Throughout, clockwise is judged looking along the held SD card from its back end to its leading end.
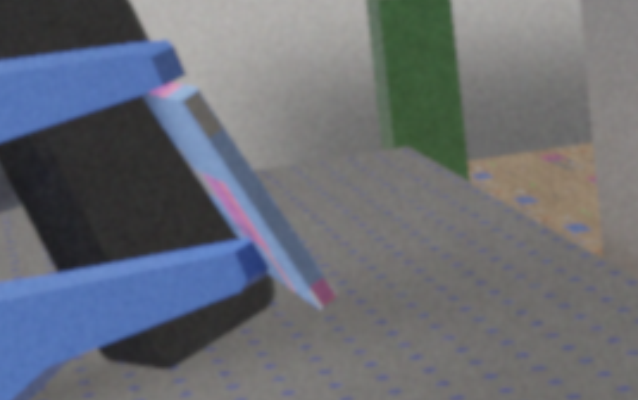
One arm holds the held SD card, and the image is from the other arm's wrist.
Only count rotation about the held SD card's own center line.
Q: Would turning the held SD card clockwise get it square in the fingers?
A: No
